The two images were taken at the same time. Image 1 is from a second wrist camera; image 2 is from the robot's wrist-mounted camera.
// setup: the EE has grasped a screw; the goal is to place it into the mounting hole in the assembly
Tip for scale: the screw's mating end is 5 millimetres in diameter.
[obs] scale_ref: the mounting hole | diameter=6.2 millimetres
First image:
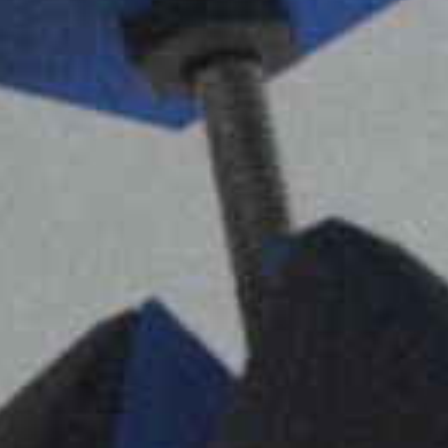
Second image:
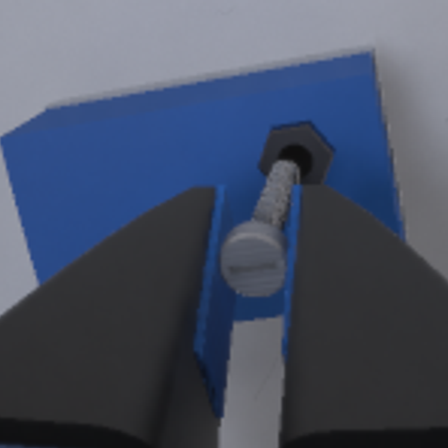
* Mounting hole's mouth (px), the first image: [219, 66]
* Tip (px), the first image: [229, 76]
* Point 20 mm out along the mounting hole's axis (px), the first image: [274, 325]
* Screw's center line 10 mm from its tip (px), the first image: [253, 199]
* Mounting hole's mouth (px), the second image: [295, 161]
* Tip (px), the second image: [285, 173]
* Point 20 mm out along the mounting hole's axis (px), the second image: [283, 197]
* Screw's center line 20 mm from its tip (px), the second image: [268, 222]
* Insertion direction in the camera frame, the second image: [-0.01, -0.14, 0.99]
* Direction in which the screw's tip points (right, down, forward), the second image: [0.02, -0.22, 0.97]
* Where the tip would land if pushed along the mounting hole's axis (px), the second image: [286, 170]
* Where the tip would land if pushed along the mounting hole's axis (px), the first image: [224, 52]
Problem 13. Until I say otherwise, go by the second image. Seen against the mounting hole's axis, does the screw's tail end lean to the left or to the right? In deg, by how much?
0.0°
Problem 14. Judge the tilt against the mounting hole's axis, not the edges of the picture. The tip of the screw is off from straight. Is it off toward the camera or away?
toward
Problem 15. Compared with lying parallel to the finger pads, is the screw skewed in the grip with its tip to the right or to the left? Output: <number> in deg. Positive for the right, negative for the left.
1.8
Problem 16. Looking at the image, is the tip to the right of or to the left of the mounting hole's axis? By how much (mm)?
Left, 0.9 mm
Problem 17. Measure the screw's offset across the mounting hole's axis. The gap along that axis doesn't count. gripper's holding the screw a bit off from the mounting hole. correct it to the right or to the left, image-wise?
to the right
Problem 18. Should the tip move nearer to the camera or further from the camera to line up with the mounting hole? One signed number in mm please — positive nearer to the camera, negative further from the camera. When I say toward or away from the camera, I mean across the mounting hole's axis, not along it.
2.0
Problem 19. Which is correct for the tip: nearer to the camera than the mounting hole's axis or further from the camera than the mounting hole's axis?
Further
